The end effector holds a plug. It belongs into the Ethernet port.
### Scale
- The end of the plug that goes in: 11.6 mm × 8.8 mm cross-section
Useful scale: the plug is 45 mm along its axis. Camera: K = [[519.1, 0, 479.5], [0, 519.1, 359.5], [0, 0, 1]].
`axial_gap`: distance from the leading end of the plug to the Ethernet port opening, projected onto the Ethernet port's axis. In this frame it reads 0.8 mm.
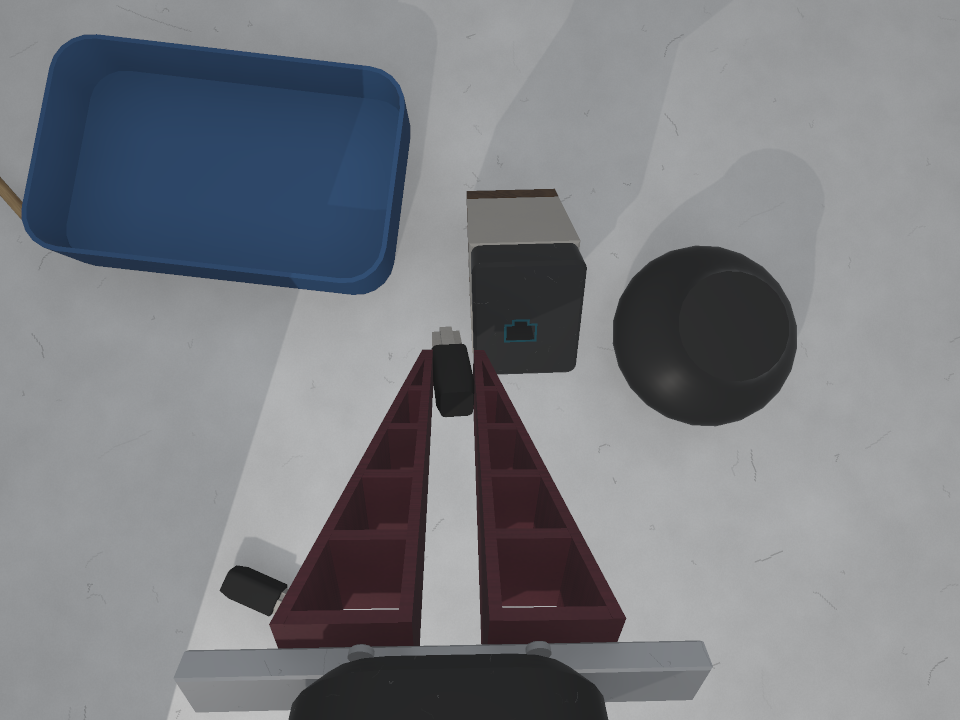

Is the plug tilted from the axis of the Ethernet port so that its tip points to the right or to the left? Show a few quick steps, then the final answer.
Tip at (445, 337)
30 mm back along its center line: (452, 379)
If it were straight, that would be at (444, 380)
The difference has a component of 8.6 px to the right
At about 2.65 px/mm, that's 8.6 / 2.65 = 3.2 mm
Its tail end leans asin(3.2 / 30) = 6° that way, so its tip points to the left
So: Left

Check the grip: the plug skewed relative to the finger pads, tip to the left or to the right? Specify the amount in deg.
6° left

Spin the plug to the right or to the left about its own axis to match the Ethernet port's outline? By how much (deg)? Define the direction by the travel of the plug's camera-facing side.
3° left

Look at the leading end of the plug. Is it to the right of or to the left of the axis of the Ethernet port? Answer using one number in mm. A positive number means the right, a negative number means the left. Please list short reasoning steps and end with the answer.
Tip at (445, 337), Ethernet port at (520, 333)
Gap along the axis ≈ 0.8 mm
Pushed straight in, it lands at (445, 336)
Its miss has a component of 75.0 px to the left
Scale that way ≈ 2.35 px/mm
Offset = 75.0 / 2.35 = 31.9 mm
So: -31.9
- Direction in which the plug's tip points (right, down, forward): [-0.14, -0.57, 0.81]
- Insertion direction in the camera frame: [-0.04, -0.58, 0.82]
